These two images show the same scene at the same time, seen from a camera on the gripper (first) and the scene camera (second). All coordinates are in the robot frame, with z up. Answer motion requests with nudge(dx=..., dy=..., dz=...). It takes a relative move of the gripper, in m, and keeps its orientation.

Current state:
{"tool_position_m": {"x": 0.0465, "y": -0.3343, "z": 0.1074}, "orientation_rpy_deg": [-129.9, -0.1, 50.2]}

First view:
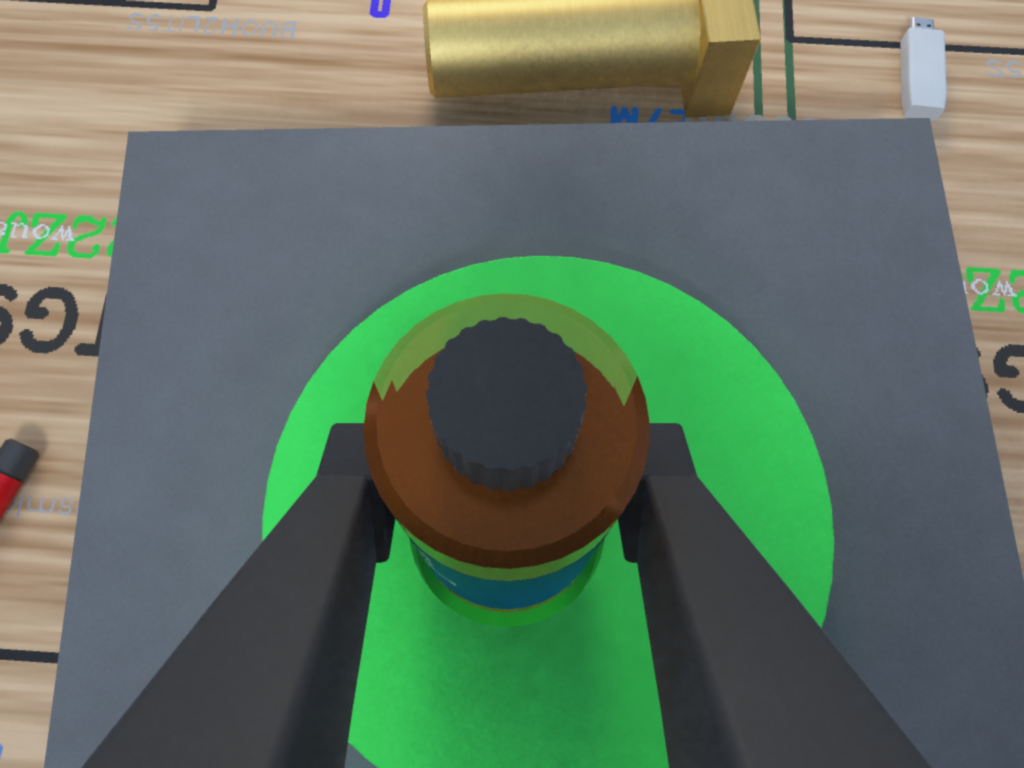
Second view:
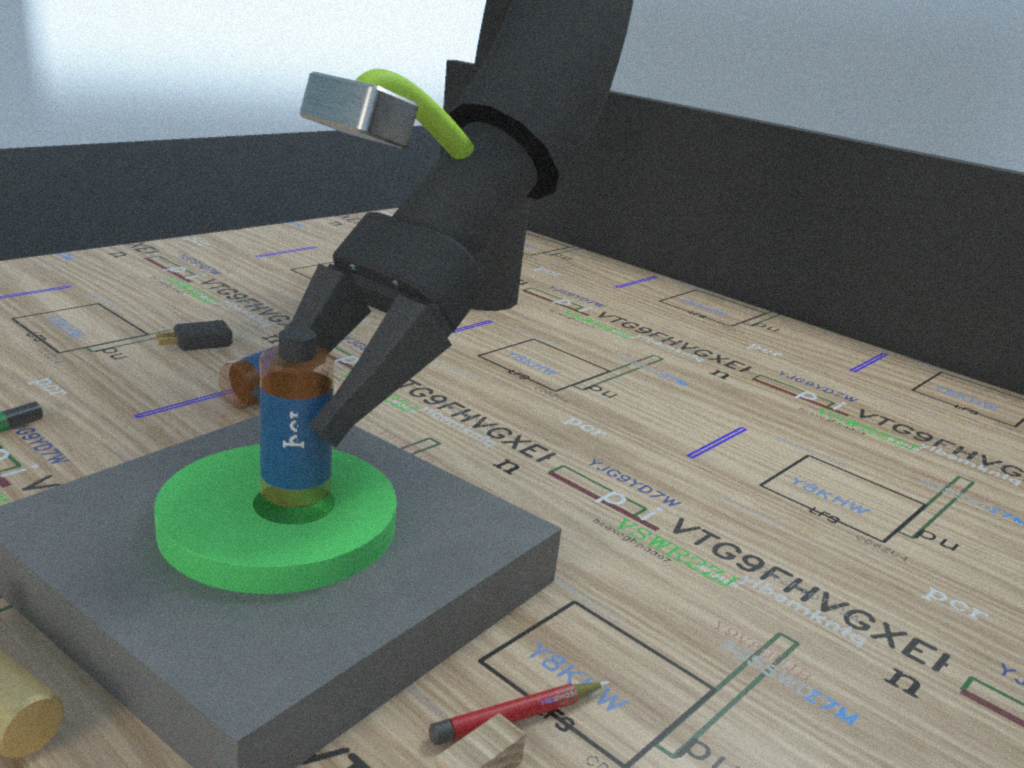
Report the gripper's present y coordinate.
-0.3343

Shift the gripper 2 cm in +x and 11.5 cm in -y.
nudge(dx=0.0200, dy=-0.1150, dz=0.0000)
